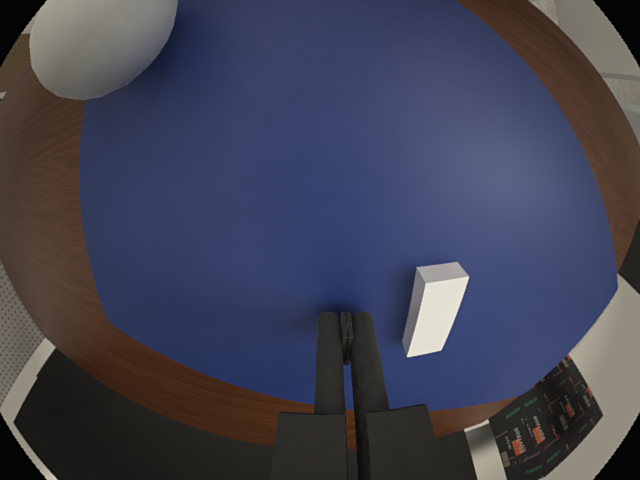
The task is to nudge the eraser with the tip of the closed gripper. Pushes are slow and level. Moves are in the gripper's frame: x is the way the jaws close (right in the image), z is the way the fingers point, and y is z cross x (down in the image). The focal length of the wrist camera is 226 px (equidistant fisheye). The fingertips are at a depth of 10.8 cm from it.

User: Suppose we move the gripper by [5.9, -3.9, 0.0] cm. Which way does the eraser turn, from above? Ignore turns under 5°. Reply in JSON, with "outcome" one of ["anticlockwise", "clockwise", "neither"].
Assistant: {"outcome": "clockwise"}

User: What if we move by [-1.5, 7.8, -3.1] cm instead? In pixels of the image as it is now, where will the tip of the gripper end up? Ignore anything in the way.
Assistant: [315, 427]

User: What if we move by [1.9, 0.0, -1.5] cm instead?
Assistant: [386, 348]
